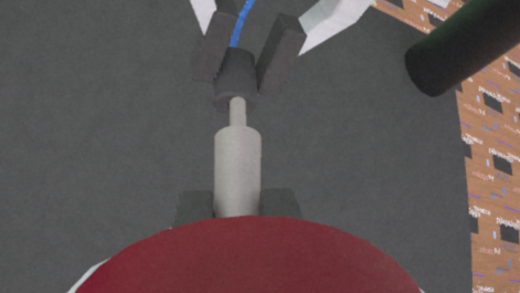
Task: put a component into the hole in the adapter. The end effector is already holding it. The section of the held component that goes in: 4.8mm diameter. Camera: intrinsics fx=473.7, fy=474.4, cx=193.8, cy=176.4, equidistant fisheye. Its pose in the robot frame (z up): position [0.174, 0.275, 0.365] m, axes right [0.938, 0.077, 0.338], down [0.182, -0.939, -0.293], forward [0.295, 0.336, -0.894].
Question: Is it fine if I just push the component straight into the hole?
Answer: No. Tilt the component's back end 3° away from the camera, pivoting on its tip. Shift the component 1.2 mm left and 18.8 mm away from the camera. Then guide it straight in.
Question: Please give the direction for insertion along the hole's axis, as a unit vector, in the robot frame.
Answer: [0.00, 0.99, -0.16]
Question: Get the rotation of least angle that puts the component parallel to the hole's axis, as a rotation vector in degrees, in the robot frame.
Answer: [2, 0, 3]
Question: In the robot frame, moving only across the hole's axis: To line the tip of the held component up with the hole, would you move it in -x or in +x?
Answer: +x
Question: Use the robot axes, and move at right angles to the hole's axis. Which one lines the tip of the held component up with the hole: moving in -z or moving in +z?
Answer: -z
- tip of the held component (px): [237, 101]
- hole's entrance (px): [234, 106]
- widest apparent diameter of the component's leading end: 14 px
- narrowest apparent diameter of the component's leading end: 9 px
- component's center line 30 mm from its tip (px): [237, 187]
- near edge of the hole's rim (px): [233, 101]
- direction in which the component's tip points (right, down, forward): [0.05, -0.86, 0.52]
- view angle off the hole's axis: 53°
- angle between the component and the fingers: 38°
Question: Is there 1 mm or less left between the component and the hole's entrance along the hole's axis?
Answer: no
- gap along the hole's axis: 12.1 mm
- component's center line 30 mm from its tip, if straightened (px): [240, 189]
